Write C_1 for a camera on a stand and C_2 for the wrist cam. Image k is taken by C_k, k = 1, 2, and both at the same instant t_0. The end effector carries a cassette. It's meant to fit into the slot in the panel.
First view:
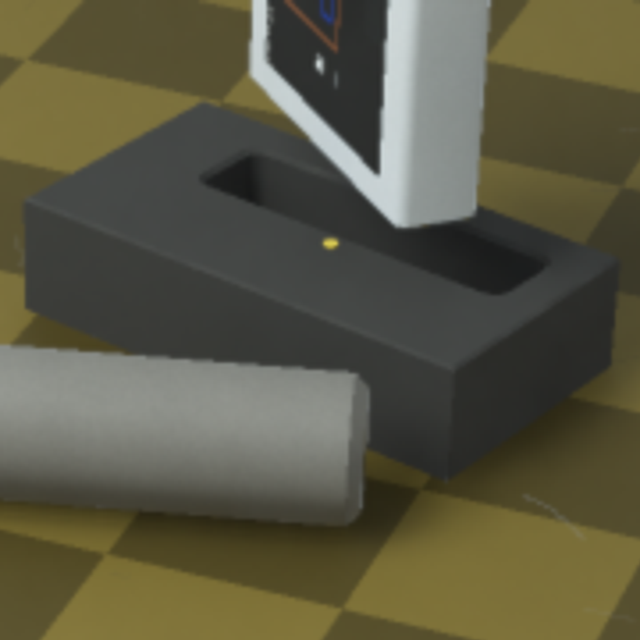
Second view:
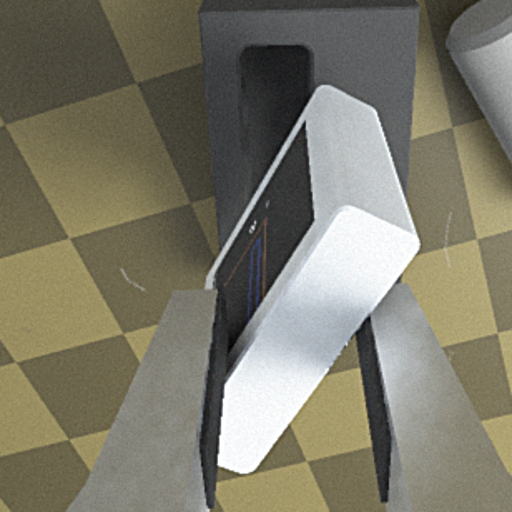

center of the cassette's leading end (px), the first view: [360, 144]
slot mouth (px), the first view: [373, 219]
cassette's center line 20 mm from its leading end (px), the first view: [366, 14]
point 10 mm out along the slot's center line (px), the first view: [376, 156]
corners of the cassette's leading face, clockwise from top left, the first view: [250, 74], [323, 64], [475, 217], [398, 229]
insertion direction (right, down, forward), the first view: [-0.09, 0.78, 0.62]
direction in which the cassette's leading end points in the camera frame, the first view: [-0.09, 0.78, 0.62]
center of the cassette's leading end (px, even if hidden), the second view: [285, 201]
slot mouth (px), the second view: [278, 165]
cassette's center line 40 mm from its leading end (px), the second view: [289, 333]
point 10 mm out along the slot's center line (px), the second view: [279, 188]
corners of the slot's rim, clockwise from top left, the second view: [238, 47], [310, 45], [312, 265], [252, 267]
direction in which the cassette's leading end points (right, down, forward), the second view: [-0.02, -0.48, 0.88]
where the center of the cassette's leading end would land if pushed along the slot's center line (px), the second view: [285, 174]
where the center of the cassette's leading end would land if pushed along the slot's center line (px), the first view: [356, 217]
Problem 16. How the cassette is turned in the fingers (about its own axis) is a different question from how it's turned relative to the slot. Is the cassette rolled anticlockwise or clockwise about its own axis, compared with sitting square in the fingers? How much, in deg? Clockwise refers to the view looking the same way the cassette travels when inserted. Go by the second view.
clockwise, 30°
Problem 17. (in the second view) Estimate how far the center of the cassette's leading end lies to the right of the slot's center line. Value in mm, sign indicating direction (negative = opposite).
1.4
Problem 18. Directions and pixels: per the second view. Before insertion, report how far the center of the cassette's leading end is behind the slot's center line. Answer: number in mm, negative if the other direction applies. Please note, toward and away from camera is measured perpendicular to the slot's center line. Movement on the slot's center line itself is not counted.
2.1
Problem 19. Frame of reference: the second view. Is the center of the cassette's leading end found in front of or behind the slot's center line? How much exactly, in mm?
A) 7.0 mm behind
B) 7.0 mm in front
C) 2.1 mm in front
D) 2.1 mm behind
D
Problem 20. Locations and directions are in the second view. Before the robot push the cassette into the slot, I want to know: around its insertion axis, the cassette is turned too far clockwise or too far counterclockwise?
Too far clockwise
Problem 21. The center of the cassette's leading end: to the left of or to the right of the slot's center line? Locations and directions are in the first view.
left
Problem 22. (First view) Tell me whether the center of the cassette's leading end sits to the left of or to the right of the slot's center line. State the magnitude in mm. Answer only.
left, 2.5 mm
